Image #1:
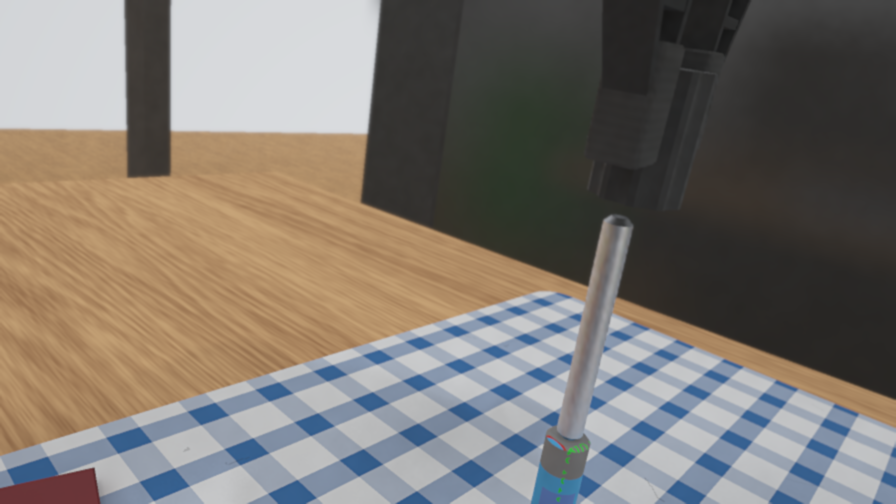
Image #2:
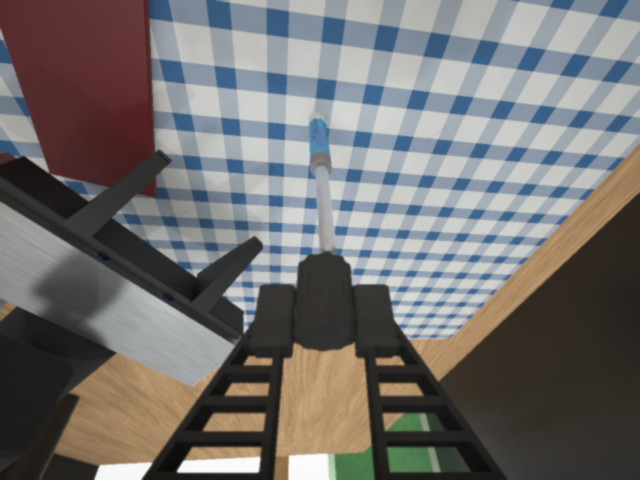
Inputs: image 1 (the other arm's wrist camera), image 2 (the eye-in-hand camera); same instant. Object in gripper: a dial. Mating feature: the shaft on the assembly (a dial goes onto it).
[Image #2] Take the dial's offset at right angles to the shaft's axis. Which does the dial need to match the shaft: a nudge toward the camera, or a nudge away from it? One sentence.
It needs a nudge toward the camera.

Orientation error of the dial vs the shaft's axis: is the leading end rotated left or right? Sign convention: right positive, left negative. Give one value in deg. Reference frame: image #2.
3

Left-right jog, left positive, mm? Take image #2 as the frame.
-1.7 mm

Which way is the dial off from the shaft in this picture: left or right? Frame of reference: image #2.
left

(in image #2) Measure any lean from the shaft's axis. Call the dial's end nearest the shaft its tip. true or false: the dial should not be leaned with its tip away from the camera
false

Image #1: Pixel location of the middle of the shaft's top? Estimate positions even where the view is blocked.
(619, 216)

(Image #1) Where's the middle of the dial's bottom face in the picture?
(633, 196)

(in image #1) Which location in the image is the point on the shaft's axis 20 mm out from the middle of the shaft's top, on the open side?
(644, 111)

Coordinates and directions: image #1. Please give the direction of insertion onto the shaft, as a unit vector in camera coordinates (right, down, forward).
[-0.14, 0.94, 0.30]

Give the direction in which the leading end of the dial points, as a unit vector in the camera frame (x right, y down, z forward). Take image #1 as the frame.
[-0.13, 0.93, 0.35]

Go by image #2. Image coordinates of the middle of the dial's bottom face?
(324, 269)

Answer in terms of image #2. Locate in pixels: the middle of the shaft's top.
(328, 253)

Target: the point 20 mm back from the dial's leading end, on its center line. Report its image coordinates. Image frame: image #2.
(324, 327)

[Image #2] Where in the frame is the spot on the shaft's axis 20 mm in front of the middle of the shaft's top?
(332, 306)

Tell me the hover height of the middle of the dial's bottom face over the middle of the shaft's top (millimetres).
4.7 mm

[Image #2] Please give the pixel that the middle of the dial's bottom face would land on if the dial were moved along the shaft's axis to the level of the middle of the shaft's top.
(323, 258)

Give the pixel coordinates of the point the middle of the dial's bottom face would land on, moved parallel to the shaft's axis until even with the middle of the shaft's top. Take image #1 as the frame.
(627, 220)
